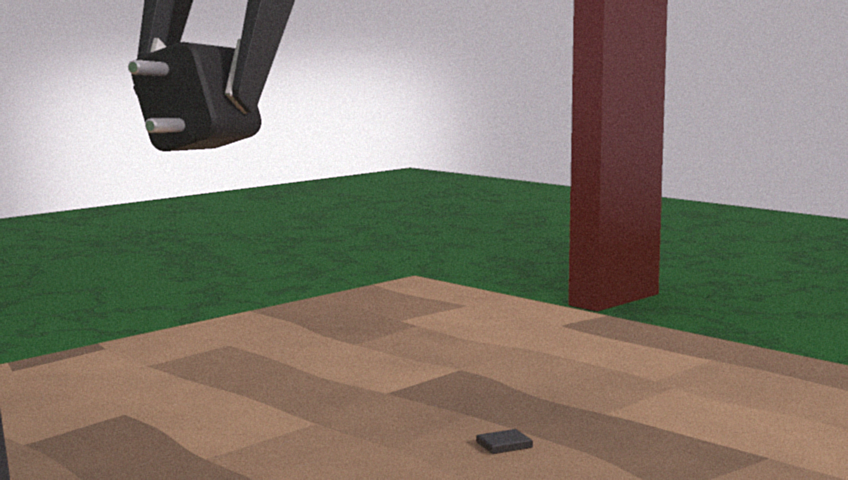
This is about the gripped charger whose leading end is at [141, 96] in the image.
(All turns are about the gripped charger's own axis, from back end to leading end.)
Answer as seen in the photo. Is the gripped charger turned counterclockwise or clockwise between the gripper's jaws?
counterclockwise
